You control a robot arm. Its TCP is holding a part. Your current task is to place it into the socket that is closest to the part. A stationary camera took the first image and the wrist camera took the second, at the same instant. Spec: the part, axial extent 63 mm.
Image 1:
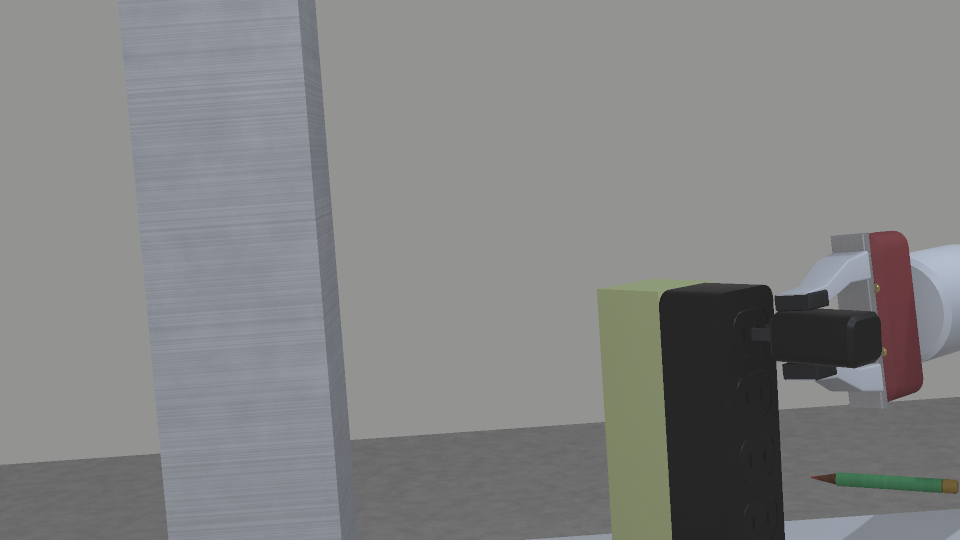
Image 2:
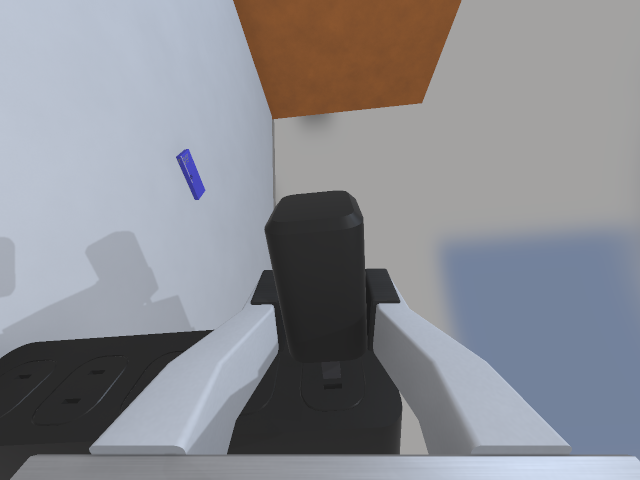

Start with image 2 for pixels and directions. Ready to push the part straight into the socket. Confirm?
Yes. It's lined up and straight, so slide it straight in.

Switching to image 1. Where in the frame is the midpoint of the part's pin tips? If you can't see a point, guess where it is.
[758, 332]

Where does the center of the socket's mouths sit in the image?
[751, 331]

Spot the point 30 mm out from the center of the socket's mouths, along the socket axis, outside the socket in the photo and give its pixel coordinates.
[800, 335]

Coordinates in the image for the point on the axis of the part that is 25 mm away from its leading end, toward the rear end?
[800, 335]

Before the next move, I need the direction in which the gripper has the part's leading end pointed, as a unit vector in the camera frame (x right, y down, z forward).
[-0.67, -0.02, 0.74]

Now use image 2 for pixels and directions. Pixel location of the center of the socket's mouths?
[332, 371]

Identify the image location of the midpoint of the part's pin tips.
[331, 362]

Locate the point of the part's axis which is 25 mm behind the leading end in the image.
[325, 310]

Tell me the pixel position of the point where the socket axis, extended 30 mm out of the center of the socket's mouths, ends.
[325, 310]

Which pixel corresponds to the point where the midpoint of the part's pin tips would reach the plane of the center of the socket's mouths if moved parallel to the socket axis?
[332, 371]

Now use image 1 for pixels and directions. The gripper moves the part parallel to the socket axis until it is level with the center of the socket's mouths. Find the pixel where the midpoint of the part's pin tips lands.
[751, 331]
